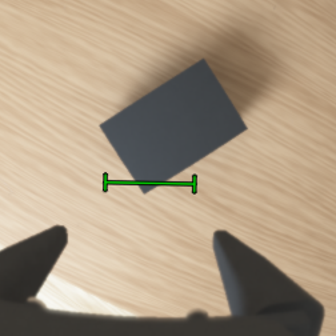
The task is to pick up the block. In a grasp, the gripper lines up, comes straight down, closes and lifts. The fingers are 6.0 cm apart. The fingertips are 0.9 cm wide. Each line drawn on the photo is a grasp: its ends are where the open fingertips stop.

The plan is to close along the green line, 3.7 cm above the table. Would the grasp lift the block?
No
